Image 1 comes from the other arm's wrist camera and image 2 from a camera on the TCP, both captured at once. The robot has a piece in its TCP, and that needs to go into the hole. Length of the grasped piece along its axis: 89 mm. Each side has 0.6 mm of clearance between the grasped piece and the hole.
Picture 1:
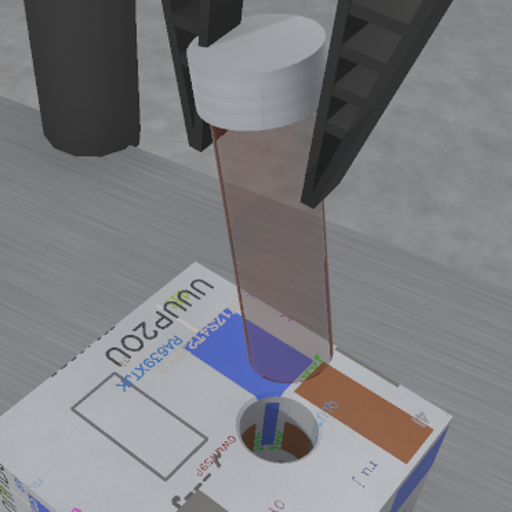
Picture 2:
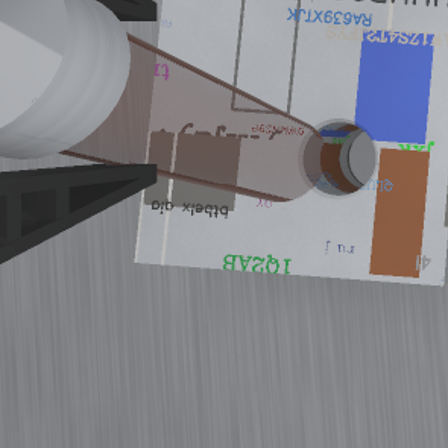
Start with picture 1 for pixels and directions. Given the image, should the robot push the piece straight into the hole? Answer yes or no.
No. Swing the piece's tail end 11 deg to the right and 4 deg toward the viewer, pivoting on its tip. Then guide it straight in.
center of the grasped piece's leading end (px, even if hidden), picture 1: [290, 354]
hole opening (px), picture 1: [279, 426]
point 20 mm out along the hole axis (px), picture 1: [285, 386]
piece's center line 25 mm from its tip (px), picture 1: [283, 285]
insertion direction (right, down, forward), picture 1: [-0.03, 0.66, 0.75]
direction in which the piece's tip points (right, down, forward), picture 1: [0.14, 0.72, 0.68]
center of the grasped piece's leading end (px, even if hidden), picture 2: [286, 160]
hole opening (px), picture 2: [338, 158]
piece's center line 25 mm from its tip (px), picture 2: [234, 141]
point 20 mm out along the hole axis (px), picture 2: [310, 159]
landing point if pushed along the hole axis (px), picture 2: [338, 159]
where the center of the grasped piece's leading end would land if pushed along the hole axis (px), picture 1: [279, 426]
